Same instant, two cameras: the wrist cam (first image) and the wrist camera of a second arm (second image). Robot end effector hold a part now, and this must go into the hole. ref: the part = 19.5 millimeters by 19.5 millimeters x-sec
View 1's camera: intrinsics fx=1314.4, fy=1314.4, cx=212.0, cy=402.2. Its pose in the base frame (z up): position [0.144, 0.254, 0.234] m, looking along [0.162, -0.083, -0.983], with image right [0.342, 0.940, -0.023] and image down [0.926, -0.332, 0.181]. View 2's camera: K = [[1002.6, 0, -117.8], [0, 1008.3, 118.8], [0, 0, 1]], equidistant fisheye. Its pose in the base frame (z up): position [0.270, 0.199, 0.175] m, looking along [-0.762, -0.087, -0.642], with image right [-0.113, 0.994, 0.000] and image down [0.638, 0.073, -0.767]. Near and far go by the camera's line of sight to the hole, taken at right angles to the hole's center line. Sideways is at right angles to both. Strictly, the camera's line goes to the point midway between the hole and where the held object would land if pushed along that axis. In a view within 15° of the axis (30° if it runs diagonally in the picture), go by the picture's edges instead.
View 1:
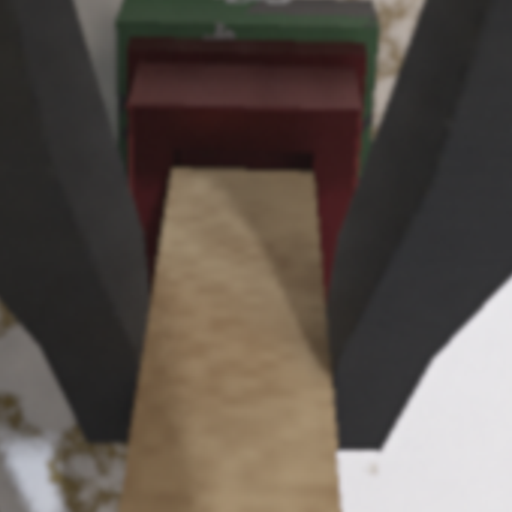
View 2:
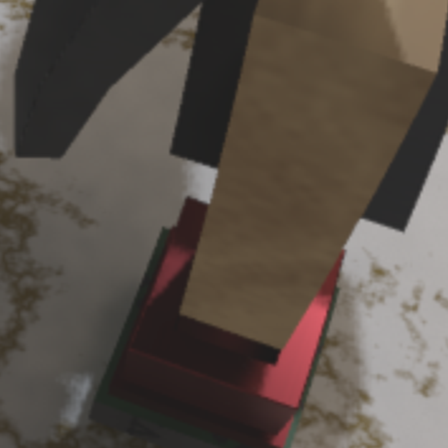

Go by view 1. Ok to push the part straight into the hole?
Yes. It's lined up and straight, so push it straight in.
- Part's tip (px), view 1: (240, 235)
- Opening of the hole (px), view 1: (242, 215)
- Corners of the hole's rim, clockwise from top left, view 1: (173, 148), (314, 152), (306, 279), (173, 275)
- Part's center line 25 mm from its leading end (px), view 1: (238, 317)
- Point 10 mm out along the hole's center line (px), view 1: (241, 244)
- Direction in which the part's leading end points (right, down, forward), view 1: [0.03, -0.52, 0.85]
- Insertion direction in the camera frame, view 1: [0.03, -0.52, 0.85]
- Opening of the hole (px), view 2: (241, 298)
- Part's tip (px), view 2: (248, 282)
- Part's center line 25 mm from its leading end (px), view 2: (272, 222)
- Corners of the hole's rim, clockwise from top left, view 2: (207, 234), (307, 268), (276, 366), (172, 329)
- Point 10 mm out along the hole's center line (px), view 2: (250, 278)
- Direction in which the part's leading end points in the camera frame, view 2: [0.17, 0.51, 0.84]
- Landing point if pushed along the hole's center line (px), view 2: (241, 297)
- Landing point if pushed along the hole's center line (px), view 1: (241, 214)
